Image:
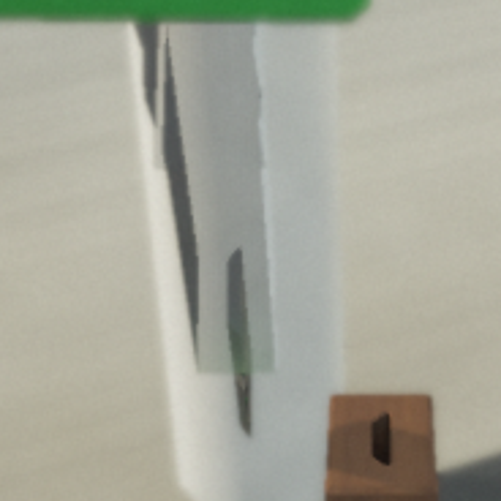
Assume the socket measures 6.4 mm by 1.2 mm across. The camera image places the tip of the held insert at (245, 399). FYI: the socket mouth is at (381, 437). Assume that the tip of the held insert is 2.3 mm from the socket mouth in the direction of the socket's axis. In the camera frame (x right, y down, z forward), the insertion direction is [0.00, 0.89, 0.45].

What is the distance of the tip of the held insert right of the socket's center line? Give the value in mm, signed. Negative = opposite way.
-8.4
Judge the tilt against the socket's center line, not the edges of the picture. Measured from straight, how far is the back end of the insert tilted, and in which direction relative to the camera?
33°, toward the camera
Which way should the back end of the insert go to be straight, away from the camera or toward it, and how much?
Away from the camera, 33 degrees.
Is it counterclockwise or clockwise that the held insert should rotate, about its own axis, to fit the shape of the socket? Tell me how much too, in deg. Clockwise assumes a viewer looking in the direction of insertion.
2 degrees clockwise
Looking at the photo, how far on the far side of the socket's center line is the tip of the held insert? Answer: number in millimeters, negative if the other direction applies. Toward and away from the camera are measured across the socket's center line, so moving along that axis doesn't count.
1.1
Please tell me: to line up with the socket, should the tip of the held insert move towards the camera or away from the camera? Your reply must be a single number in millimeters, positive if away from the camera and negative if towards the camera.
-1.1
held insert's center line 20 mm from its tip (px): (226, 223)
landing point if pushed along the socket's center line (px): (247, 431)
